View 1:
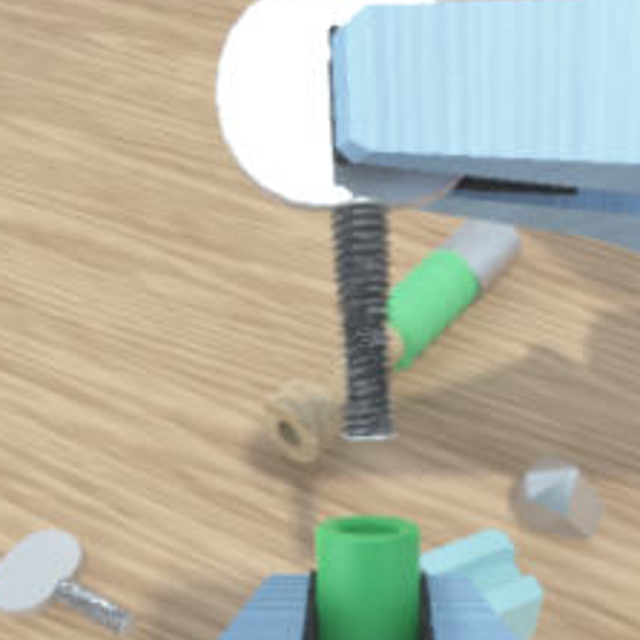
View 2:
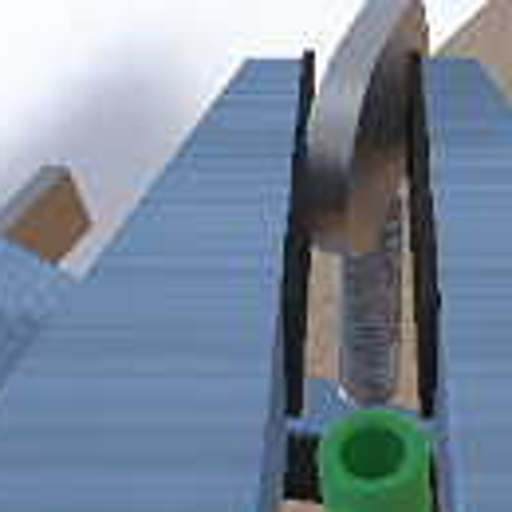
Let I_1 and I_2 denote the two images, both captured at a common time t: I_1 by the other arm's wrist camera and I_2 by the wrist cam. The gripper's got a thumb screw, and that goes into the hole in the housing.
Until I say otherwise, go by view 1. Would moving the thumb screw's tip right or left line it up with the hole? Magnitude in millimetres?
0.1 mm left

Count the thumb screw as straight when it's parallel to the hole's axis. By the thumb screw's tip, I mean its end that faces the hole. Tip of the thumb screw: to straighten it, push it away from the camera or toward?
Away

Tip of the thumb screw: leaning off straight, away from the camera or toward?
Toward

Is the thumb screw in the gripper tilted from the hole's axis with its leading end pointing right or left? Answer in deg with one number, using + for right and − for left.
+3

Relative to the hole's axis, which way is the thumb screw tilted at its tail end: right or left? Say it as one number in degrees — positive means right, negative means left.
-3

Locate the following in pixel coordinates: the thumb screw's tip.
(369, 438)

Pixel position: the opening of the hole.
(368, 525)

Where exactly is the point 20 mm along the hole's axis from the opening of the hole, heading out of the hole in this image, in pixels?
(368, 325)

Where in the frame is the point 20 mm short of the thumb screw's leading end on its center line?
(360, 223)

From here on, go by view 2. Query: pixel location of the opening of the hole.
(372, 448)

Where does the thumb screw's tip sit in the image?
(368, 386)

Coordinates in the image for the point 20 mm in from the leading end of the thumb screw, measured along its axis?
(369, 218)

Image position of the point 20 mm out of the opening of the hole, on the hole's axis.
(358, 299)

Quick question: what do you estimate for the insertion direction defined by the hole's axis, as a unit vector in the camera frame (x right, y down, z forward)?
[0.07, 0.82, 0.57]

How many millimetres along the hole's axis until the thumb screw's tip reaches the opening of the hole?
9.1 mm

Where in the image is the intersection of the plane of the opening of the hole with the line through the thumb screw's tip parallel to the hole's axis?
(374, 450)

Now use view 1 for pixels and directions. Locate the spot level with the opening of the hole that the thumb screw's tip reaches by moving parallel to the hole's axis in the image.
(369, 525)

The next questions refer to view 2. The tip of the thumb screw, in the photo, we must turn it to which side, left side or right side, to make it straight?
right

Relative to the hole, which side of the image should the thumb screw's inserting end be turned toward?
Right
